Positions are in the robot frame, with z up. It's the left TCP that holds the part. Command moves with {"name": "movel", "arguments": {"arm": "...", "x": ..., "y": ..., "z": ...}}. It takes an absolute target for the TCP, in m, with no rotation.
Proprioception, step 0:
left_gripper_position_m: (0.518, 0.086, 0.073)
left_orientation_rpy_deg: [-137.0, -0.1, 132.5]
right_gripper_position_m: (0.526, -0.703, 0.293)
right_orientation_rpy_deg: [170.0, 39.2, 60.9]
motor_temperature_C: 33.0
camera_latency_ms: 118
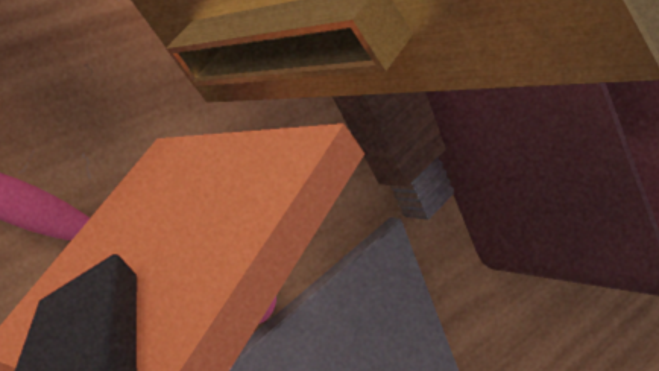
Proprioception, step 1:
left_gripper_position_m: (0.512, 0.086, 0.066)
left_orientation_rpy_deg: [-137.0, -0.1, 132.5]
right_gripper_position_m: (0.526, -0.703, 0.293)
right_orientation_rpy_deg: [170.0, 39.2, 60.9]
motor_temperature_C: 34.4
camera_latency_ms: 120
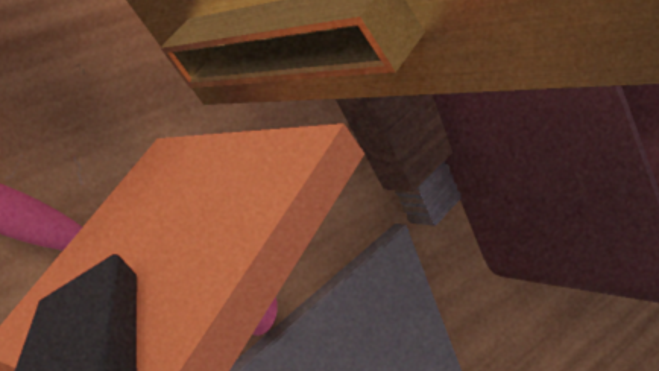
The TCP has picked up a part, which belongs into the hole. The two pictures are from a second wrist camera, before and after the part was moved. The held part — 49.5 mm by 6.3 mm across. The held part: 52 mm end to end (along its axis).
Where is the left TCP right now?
(0.512, 0.086, 0.066)
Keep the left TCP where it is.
{"name": "movel", "arguments": {"arm": "left", "x": 0.512, "y": 0.086, "z": 0.066}}
